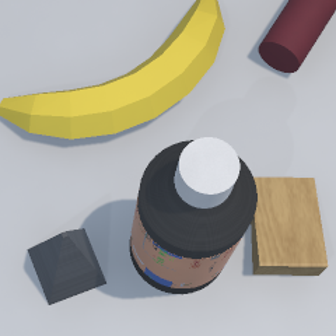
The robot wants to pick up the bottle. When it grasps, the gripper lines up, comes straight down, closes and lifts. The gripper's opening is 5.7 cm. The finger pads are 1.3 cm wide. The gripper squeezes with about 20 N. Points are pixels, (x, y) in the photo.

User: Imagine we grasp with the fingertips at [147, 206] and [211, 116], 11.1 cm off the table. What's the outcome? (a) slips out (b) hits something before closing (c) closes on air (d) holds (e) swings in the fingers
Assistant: a
